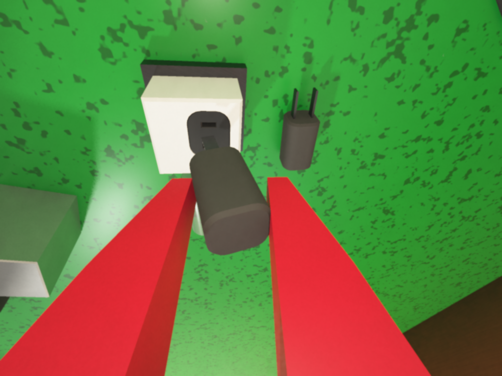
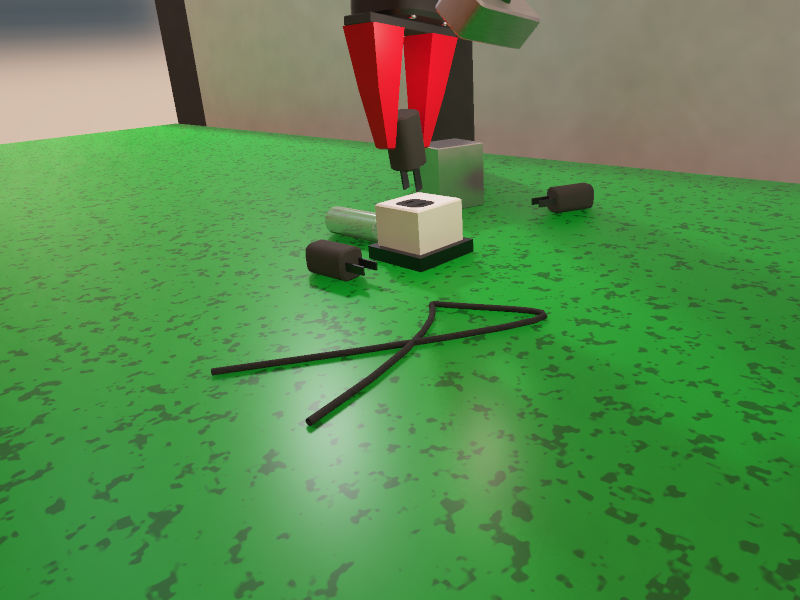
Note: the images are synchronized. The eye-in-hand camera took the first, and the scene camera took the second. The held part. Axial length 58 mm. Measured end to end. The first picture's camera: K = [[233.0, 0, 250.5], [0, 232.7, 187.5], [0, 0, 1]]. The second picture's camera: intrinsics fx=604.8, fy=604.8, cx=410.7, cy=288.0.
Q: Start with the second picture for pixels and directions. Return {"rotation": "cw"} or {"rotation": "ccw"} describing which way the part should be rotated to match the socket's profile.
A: {"rotation": "cw"}
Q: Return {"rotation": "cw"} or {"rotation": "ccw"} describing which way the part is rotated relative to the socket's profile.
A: {"rotation": "ccw"}
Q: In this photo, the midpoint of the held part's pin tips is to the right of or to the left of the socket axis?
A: left
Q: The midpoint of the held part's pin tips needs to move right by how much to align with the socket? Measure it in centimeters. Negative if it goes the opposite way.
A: 0.1
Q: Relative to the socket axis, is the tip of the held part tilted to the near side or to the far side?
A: far side
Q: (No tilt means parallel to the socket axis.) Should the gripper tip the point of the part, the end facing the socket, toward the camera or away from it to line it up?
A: Toward the camera
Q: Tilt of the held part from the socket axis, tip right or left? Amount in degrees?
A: 6° right
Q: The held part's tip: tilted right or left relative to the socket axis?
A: right
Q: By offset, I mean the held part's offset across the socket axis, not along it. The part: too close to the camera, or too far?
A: Too far
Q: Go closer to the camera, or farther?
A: Closer.
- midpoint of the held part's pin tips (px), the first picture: [209, 148]
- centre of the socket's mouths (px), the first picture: [209, 135]
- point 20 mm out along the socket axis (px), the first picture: [209, 157]
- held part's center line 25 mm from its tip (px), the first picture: [219, 176]
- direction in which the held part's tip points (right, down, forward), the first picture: [-0.31, -0.62, 0.72]
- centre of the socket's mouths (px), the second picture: [415, 203]
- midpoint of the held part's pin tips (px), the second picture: [413, 189]
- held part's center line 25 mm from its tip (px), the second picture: [407, 157]
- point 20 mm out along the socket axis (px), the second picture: [413, 176]
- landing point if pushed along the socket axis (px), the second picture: [413, 202]
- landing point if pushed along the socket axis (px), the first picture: [209, 138]
